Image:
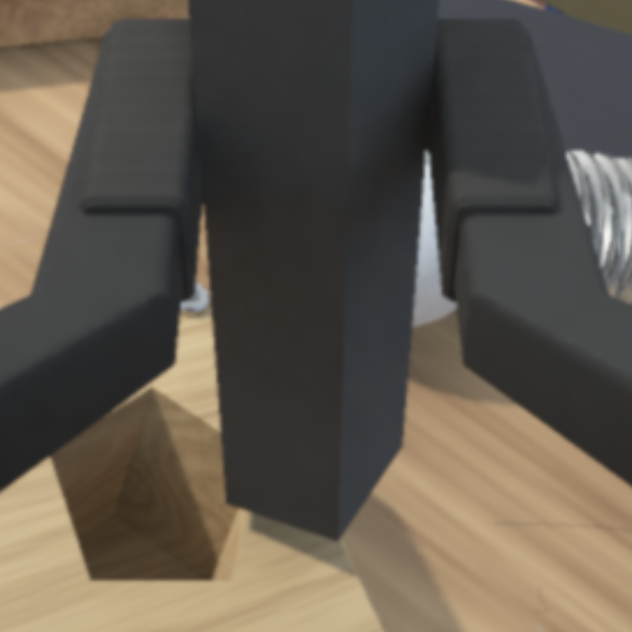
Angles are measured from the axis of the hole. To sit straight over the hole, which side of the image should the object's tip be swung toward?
Left

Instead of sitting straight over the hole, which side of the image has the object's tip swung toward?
Right

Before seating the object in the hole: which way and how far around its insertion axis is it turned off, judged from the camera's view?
clockwise 26°

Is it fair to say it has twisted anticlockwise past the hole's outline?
No

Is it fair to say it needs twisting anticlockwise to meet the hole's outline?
Yes

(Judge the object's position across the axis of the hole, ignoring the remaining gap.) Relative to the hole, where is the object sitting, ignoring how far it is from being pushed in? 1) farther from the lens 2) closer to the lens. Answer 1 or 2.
1

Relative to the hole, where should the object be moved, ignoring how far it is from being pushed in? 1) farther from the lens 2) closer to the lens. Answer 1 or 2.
2

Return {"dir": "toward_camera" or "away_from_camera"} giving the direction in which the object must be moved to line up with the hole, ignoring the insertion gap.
{"dir": "toward_camera"}

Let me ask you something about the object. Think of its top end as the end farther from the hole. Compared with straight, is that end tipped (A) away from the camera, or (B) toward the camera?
B

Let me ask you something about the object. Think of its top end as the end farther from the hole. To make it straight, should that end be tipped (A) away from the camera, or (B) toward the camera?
A

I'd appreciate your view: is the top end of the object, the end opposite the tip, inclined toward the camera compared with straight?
Yes

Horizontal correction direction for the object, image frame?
left

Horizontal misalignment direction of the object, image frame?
right

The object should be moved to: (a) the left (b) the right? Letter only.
a
